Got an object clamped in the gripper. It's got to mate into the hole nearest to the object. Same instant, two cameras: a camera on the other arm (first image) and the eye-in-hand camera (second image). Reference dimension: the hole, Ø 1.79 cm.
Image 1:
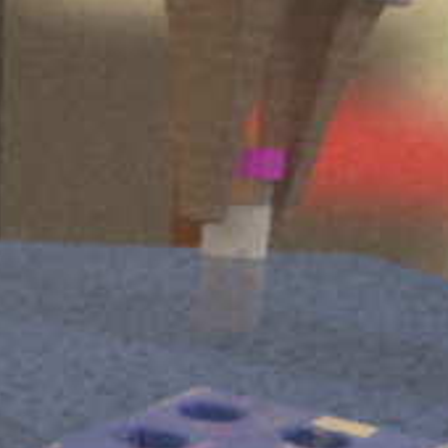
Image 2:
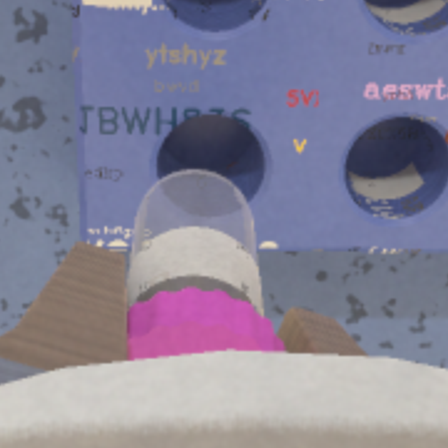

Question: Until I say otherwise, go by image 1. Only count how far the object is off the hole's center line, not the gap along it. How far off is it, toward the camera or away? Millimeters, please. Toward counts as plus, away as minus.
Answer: -2.3 mm
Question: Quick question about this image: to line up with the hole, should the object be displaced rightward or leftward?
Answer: It should be displaced leftward.
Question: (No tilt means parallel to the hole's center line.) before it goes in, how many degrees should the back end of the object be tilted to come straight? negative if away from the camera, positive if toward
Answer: +1.7°
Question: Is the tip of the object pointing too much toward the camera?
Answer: Yes
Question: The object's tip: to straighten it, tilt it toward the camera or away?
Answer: Away, by 1.7°.
